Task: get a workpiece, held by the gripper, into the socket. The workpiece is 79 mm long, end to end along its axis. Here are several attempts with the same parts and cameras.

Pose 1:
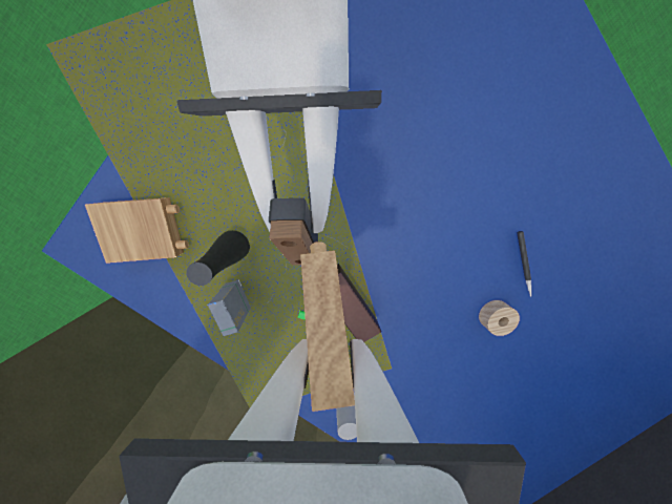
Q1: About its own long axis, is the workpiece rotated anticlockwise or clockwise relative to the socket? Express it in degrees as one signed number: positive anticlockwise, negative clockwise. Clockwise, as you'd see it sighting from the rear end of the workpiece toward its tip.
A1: -2.8

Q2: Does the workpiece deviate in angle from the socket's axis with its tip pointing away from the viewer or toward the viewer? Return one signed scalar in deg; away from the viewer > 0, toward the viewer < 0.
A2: +7.3
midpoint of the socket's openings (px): (295, 253)

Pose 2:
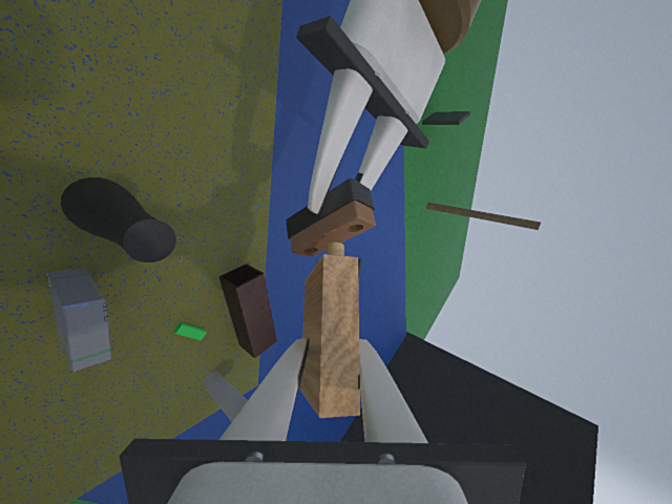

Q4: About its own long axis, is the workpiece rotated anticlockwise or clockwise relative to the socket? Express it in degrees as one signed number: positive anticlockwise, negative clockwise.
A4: +33.6

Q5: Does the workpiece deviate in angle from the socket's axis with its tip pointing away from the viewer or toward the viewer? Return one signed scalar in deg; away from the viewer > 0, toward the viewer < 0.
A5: -1.2
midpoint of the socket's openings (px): (331, 240)

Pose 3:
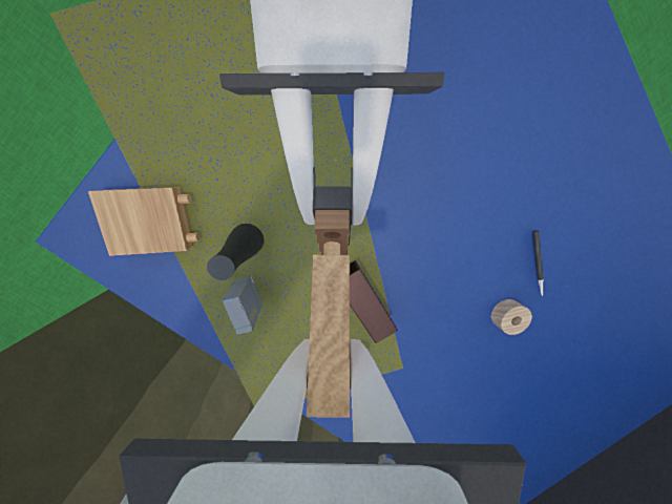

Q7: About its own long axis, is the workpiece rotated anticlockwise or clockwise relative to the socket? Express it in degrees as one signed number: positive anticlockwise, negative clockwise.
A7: 0.0

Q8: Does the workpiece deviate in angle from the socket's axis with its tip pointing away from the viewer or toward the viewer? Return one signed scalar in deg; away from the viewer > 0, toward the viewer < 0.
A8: 0.0
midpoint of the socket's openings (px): (333, 246)

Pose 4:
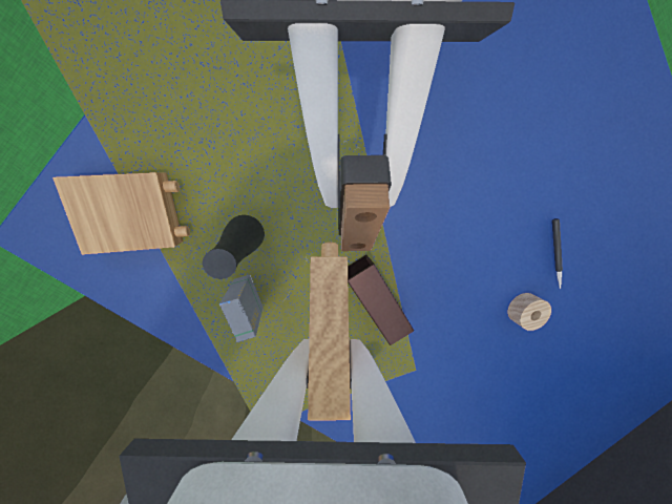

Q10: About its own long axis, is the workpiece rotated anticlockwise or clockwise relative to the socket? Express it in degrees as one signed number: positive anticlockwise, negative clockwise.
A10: +2.0

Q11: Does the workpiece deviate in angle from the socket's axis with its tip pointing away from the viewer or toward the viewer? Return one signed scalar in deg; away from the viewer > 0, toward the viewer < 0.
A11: -2.6
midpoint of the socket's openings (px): (361, 233)

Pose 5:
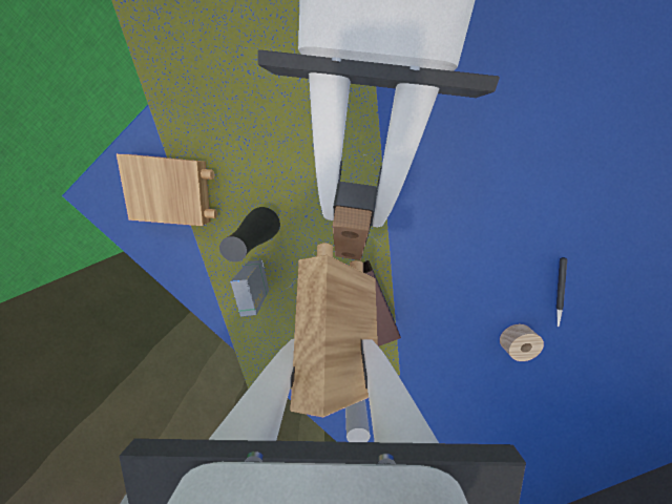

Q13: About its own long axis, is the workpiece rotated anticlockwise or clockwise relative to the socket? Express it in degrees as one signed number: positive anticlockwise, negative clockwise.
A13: +30.1

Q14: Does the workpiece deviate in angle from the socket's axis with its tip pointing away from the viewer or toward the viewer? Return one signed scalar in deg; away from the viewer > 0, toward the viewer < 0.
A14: +1.9
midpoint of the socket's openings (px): (349, 246)

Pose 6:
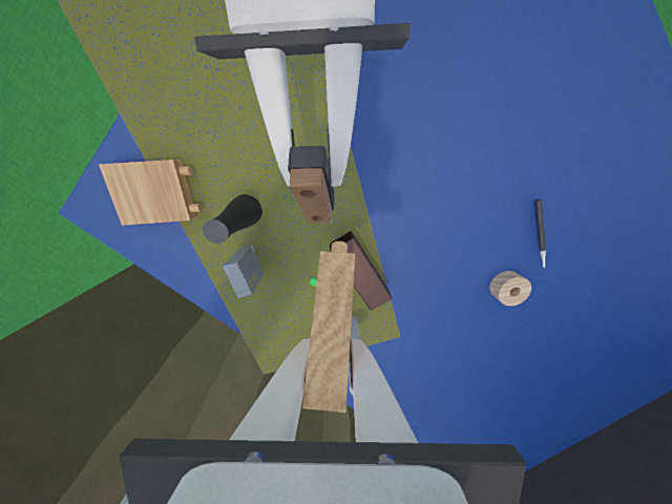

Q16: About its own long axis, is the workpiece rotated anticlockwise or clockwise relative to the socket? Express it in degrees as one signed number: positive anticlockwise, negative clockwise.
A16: -2.3

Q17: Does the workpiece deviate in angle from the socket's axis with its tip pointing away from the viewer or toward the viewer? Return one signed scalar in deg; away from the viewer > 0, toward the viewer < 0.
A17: +8.8
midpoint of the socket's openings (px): (313, 207)

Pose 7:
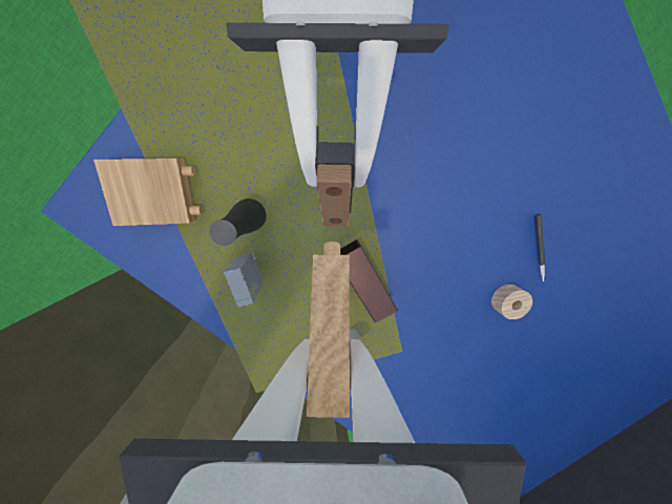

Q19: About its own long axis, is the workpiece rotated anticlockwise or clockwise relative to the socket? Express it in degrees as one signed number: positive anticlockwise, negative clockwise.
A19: 0.0

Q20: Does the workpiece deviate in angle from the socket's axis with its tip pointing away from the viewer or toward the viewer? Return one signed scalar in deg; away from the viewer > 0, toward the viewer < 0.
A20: 0.0
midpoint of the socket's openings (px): (335, 207)
